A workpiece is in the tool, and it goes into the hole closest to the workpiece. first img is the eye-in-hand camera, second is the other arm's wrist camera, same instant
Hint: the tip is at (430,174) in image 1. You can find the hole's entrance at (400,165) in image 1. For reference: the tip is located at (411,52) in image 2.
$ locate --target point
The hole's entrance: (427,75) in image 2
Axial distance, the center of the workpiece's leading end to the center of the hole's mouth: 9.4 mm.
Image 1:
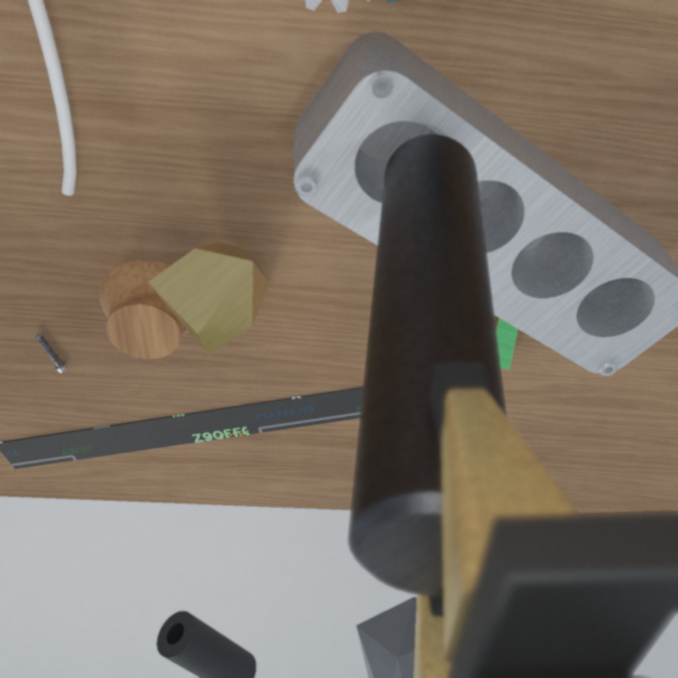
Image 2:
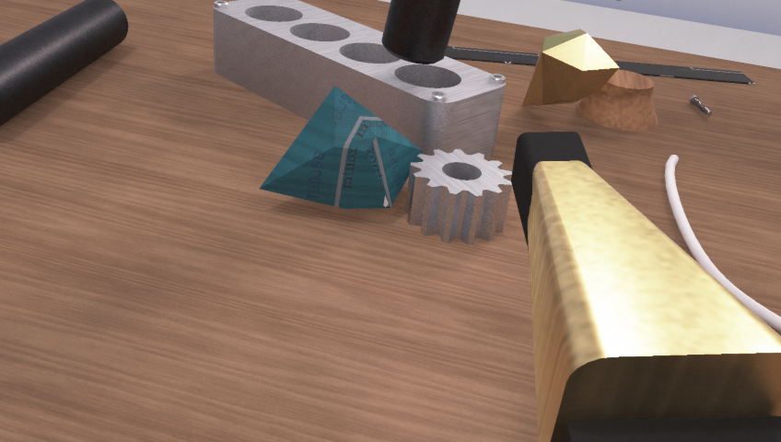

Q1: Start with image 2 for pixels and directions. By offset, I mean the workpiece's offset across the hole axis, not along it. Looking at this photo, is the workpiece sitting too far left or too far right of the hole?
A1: It's sitting too far left.

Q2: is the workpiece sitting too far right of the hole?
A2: no

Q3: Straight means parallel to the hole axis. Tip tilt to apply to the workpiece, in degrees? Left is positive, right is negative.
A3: -8°

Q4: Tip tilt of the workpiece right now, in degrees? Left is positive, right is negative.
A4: +8°

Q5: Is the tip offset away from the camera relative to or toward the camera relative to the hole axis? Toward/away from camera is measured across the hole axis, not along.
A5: Toward

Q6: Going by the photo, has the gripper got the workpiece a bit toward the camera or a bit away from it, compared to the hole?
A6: A bit toward the camera, 1.2 mm.

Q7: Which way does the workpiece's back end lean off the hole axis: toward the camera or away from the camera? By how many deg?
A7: Toward, 2°

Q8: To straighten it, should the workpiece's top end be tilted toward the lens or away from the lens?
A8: Away from the lens, 2 degrees.
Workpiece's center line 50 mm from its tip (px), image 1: (431,273)
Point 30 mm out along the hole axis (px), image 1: (412,218)
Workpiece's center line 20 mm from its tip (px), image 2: (424,4)
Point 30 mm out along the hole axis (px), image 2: (437,3)
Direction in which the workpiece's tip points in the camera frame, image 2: [-0.23, 0.82, 0.53]
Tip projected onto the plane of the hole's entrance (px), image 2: (409,74)
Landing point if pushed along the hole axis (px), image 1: (425,159)

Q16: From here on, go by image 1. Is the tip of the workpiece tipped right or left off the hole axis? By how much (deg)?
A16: Right, 7°
